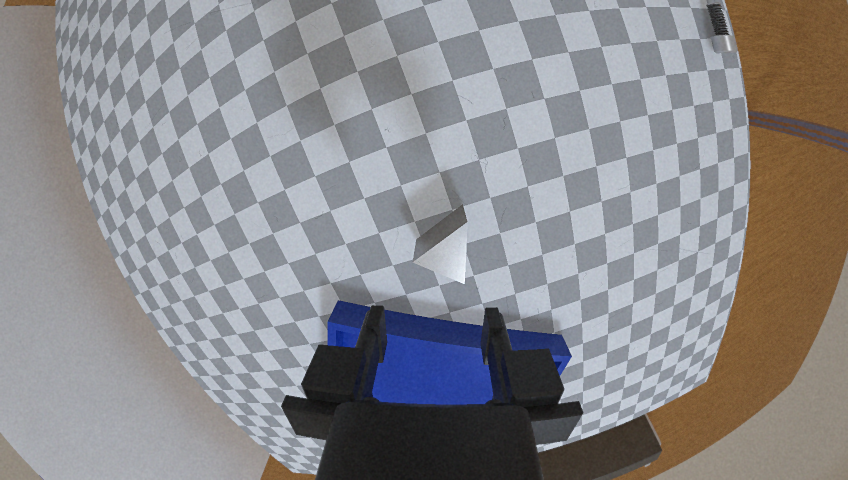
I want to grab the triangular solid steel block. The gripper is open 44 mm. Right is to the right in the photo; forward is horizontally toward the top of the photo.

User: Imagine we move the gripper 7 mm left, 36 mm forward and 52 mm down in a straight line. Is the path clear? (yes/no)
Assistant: yes
